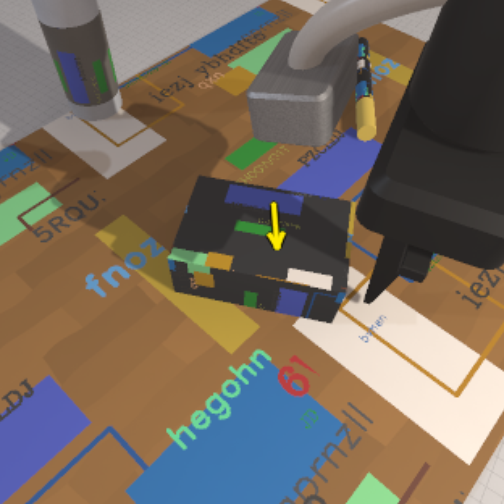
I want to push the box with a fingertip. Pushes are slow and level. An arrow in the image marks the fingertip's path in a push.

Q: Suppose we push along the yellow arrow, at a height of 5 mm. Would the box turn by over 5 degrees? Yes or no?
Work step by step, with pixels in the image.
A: The push goes from [273, 204] to [277, 247].
In the image, it goes mostly down.
The center of mass is at [263, 247]. Projected to the push's height, it's at [262, 260].
The push's line passes right of the center of mass.
Pushing down, right of the center of mass, turns it clockwise.
Answer: Yes
